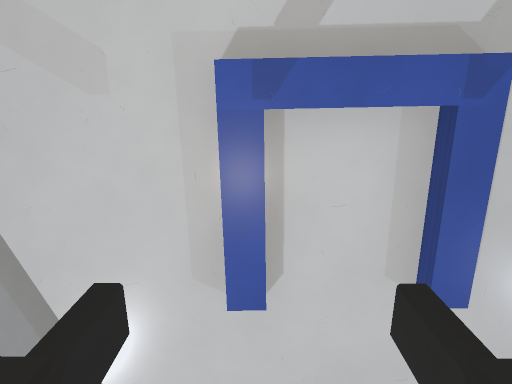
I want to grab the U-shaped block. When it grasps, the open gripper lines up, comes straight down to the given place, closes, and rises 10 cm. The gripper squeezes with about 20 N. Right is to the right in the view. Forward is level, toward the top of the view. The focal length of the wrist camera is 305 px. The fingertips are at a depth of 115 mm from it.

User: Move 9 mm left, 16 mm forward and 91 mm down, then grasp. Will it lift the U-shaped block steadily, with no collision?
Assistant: Yes

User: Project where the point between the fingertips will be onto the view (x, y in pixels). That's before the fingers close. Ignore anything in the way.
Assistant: (244, 198)

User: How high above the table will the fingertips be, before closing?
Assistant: 8 mm
